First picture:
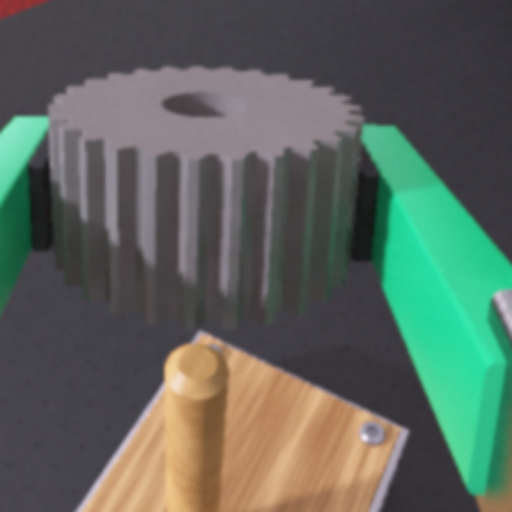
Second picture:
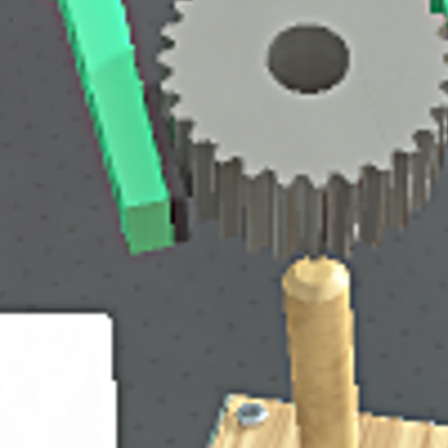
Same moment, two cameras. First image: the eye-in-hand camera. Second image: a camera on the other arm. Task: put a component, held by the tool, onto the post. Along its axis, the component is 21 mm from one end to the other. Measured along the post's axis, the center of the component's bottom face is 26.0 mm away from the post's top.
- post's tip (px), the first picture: (197, 363)
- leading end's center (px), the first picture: (200, 247)
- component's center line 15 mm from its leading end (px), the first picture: (203, 146)
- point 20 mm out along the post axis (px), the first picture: (199, 279)
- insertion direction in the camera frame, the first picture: [0.01, 0.79, 0.61]
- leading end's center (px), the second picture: (304, 140)
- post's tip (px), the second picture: (314, 270)
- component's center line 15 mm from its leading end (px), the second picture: (307, 82)
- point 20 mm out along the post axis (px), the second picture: (307, 170)
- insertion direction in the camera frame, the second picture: [0.04, 0.72, 0.69]
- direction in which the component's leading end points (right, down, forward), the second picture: [-0.05, 0.46, 0.89]
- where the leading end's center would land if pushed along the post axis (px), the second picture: (315, 272)
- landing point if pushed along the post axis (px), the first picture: (197, 360)

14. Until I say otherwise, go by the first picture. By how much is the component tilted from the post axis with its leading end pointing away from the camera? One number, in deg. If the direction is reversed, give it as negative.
-20
